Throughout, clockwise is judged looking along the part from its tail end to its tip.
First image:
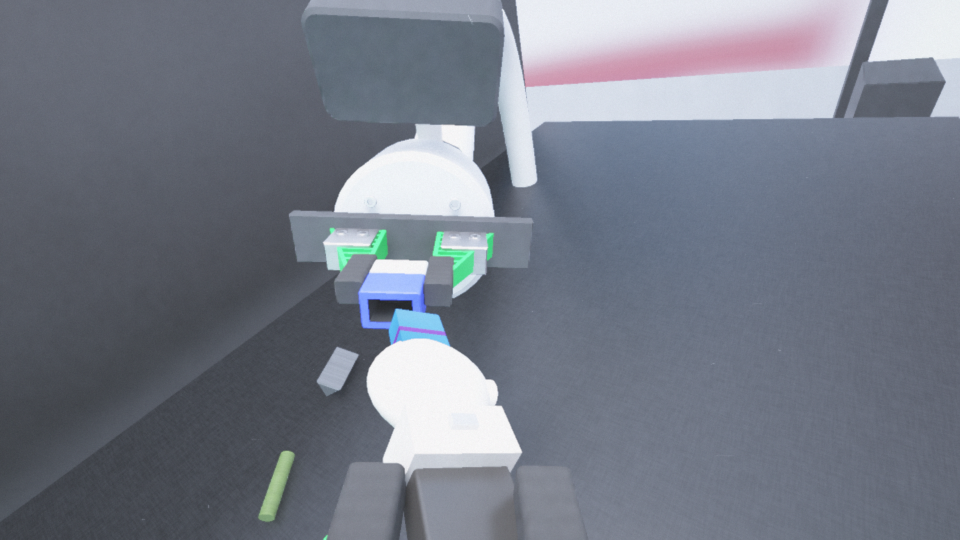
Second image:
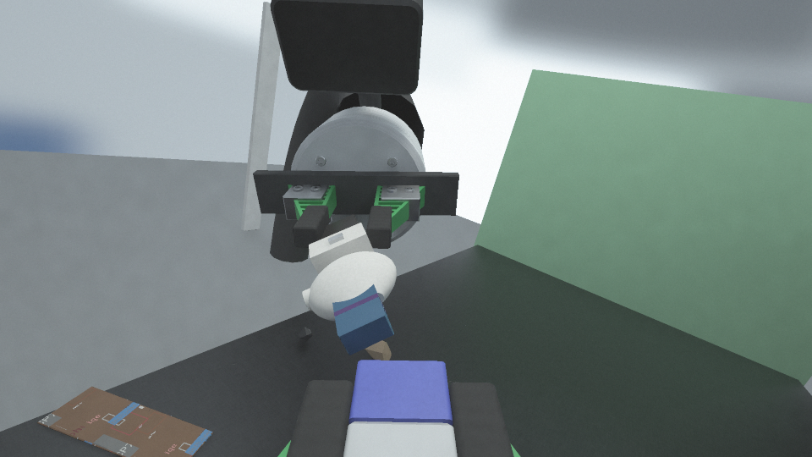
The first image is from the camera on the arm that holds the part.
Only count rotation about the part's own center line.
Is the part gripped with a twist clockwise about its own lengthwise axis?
Yes
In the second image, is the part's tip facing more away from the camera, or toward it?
Toward
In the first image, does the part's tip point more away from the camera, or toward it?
Away
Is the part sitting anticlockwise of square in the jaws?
No
